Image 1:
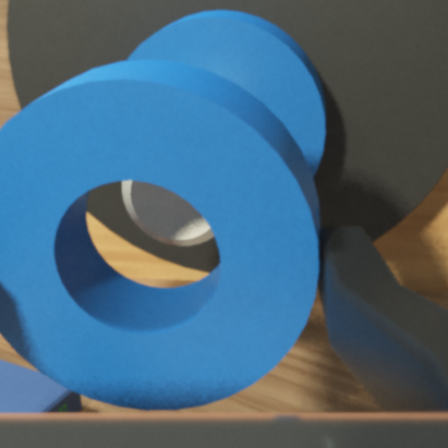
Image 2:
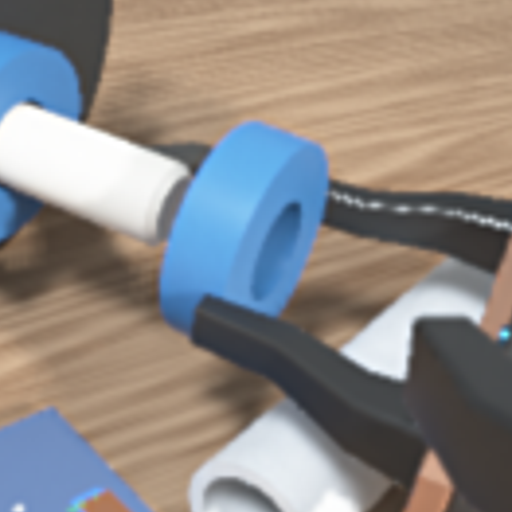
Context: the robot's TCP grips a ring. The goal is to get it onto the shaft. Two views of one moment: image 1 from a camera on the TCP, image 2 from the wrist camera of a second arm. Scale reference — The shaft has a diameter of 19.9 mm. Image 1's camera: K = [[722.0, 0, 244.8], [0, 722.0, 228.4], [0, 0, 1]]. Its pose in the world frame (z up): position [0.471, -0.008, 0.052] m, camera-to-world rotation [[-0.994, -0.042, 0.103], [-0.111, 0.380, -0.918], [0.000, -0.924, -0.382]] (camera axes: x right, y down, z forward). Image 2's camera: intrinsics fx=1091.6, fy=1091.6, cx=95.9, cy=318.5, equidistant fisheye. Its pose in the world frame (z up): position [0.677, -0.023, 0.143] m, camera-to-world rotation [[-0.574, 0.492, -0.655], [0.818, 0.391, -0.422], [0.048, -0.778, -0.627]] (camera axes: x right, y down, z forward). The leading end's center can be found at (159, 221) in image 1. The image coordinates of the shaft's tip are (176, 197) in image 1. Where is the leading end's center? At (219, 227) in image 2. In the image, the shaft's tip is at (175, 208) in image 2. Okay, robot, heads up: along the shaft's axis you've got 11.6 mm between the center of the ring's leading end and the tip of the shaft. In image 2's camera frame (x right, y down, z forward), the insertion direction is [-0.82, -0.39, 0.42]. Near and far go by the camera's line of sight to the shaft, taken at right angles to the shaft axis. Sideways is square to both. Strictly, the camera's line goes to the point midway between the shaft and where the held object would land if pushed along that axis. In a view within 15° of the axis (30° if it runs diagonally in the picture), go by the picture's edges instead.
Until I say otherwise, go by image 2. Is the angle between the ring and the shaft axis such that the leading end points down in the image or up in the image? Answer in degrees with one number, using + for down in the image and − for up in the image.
0
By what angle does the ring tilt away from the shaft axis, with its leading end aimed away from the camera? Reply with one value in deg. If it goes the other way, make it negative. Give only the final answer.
0
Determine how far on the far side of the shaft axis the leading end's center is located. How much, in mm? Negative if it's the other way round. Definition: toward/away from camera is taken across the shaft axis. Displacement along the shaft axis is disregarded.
-0.4
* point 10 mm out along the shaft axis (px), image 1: (163, 218)
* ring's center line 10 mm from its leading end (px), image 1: (144, 247)
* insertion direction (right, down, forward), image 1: [0.11, -0.38, 0.92]
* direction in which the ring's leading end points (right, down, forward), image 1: [0.11, -0.39, 0.92]
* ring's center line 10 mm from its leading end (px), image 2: (259, 243)
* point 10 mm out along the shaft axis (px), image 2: (213, 224)
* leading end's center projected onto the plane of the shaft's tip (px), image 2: (174, 208)
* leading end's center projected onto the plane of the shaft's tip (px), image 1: (174, 195)
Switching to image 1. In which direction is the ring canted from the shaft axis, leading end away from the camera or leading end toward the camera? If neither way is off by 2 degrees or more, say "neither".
neither
